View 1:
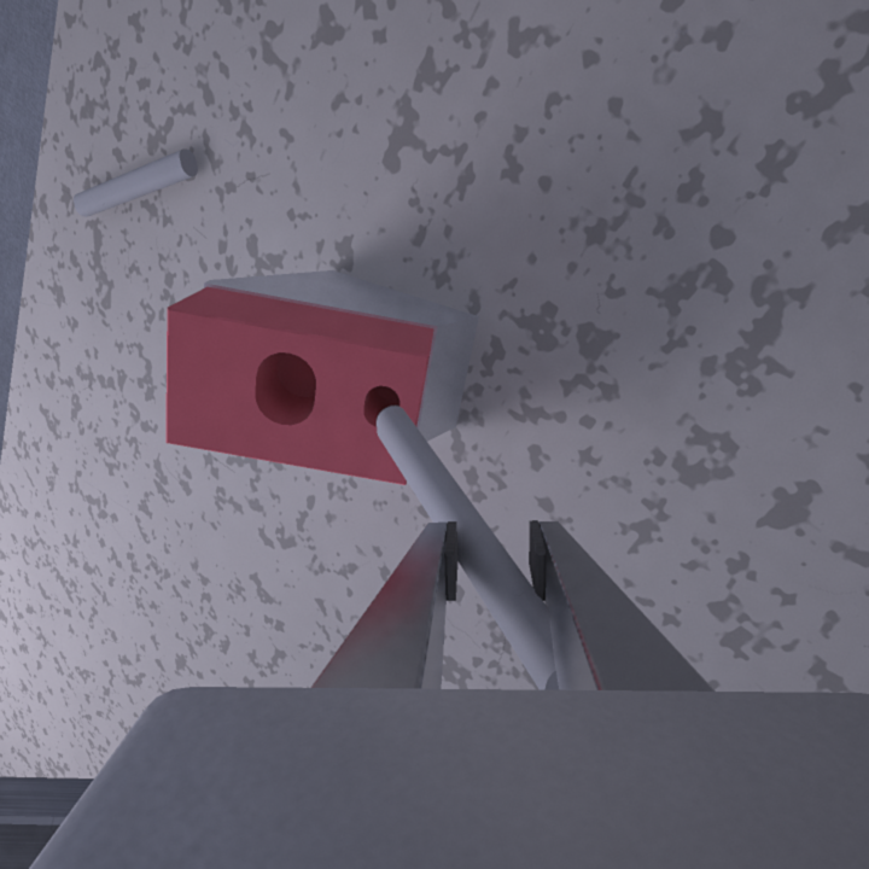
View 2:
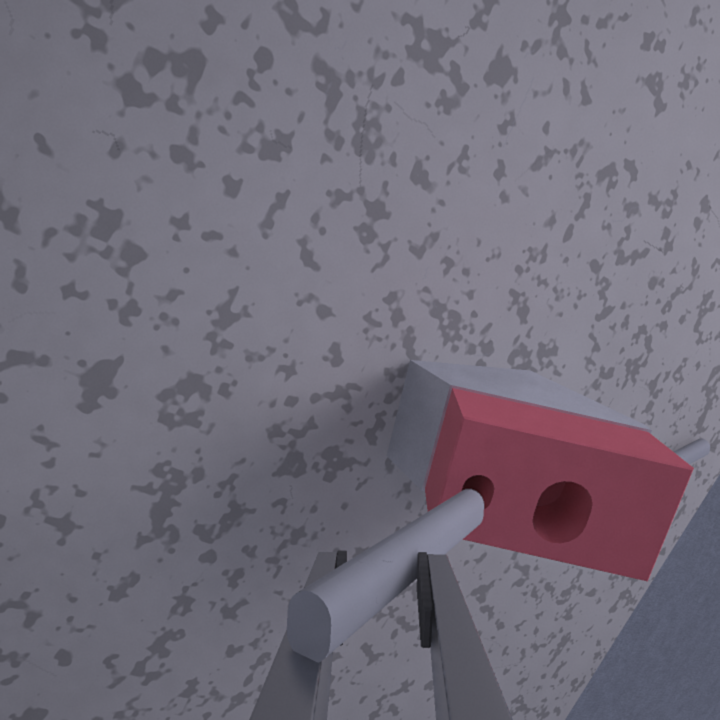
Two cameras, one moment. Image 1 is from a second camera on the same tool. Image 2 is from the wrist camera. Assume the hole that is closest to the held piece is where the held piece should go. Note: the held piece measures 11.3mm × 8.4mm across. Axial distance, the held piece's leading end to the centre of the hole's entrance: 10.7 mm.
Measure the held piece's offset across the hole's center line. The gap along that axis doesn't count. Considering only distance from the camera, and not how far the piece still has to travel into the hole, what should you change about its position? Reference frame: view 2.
Move it farther from the camera
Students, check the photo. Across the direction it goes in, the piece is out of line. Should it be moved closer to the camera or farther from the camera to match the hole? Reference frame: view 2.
Farther
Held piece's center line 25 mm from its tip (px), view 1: (429, 479)
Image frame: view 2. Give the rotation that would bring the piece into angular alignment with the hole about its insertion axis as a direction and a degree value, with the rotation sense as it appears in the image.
clockwise 13 deg
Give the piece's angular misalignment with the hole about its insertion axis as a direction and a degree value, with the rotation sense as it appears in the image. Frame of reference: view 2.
anticlockwise 13 deg
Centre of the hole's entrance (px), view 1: (381, 407)
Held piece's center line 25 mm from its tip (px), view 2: (439, 530)
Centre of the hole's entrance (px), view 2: (477, 493)
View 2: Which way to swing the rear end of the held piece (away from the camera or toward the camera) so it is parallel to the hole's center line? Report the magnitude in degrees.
22° away
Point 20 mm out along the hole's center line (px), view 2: (488, 528)
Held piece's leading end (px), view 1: (391, 423)
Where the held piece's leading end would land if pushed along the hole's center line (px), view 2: (464, 491)
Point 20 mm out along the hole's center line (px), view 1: (372, 435)
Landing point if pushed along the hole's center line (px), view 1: (395, 409)
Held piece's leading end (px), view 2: (469, 508)
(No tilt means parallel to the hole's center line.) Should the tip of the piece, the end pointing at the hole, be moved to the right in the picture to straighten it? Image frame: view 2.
No
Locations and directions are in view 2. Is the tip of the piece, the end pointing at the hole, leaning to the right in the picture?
Yes
